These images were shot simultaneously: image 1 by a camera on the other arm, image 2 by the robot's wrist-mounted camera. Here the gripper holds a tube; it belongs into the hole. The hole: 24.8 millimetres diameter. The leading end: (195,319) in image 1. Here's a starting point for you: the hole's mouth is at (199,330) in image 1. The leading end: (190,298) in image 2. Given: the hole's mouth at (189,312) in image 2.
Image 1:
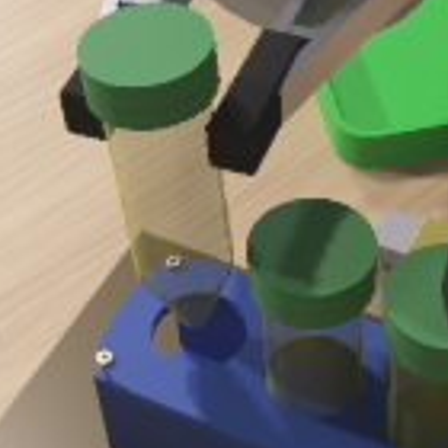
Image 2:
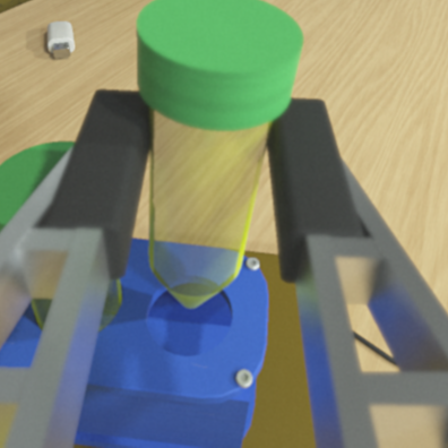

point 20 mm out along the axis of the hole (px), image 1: (193,279)
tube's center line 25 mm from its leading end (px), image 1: (182,250)
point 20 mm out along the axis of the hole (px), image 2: (190,271)
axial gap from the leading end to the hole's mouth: 5.6 mm
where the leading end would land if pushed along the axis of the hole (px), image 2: (190,309)
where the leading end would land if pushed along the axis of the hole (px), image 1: (197,332)

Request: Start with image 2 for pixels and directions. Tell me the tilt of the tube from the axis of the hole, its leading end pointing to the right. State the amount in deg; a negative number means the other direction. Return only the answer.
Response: -3

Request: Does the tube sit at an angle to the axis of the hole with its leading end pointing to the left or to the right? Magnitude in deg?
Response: 3° left

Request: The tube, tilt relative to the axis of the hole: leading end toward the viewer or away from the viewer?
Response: away

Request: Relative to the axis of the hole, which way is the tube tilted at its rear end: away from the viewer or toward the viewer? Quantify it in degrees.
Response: 2° toward

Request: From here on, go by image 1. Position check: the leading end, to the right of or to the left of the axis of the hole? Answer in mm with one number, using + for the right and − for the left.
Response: -0.6

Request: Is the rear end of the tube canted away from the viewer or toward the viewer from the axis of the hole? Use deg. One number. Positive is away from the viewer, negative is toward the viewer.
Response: 3

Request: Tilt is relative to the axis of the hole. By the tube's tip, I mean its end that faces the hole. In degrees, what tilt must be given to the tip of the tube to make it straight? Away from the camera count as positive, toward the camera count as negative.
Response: +3°

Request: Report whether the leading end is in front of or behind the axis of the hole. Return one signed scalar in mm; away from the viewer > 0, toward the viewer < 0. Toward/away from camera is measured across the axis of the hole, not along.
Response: -0.9

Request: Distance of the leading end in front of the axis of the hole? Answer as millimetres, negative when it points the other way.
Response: 0.9
